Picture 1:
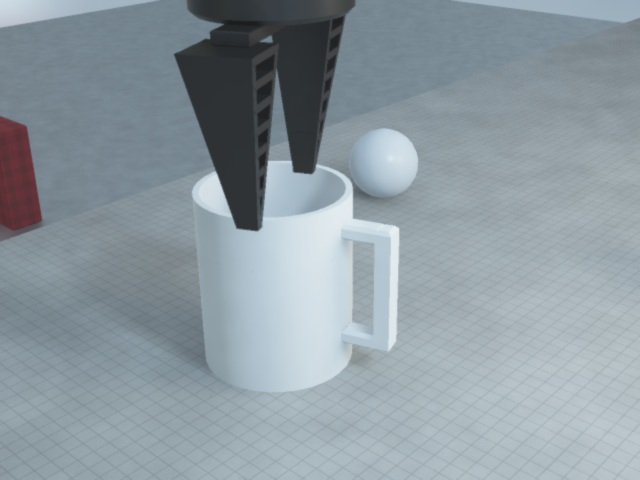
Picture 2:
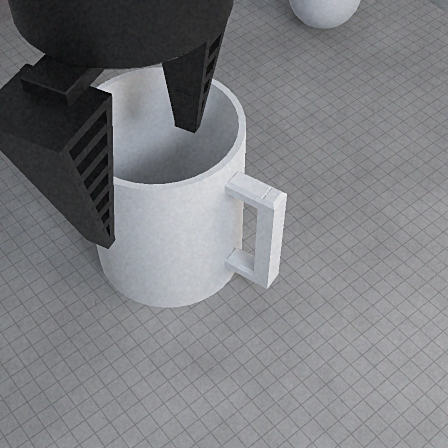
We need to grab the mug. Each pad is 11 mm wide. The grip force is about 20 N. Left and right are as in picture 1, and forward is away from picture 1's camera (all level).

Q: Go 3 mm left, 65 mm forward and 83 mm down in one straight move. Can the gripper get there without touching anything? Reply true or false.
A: false
